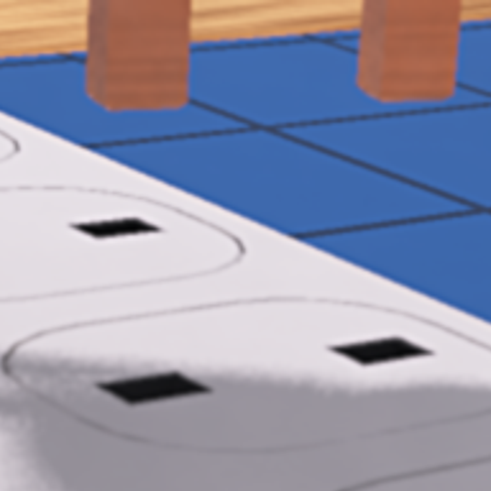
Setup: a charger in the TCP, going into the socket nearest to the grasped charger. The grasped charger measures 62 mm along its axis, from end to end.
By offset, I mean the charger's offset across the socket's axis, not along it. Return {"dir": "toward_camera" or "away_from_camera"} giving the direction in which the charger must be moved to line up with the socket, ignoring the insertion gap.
{"dir": "away_from_camera"}

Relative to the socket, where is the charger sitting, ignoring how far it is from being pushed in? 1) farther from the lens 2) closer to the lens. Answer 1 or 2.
2

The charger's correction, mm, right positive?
1.0 mm

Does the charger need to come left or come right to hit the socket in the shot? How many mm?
Right, 1.0 mm

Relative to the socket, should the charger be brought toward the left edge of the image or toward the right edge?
It should be brought toward the right edge.
